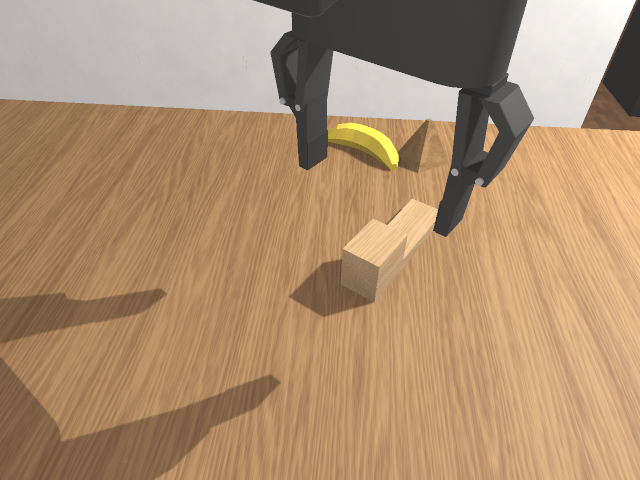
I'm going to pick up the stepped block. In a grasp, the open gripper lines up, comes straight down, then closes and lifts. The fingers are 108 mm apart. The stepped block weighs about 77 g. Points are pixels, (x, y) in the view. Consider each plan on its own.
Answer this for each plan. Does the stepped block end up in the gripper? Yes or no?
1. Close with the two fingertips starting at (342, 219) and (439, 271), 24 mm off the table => Yes
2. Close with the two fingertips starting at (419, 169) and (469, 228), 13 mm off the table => No
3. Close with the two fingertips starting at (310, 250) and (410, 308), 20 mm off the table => Yes
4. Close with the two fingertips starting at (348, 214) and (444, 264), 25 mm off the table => Yes
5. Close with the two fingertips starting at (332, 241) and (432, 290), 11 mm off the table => Yes
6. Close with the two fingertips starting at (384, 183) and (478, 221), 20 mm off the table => No
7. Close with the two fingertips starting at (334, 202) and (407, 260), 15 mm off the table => No
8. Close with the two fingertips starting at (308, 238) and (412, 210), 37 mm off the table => No
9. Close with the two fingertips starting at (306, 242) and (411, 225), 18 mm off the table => No
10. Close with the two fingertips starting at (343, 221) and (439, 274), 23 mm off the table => Yes
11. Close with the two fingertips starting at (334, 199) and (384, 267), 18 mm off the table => No
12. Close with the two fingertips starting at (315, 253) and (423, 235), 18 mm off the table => No
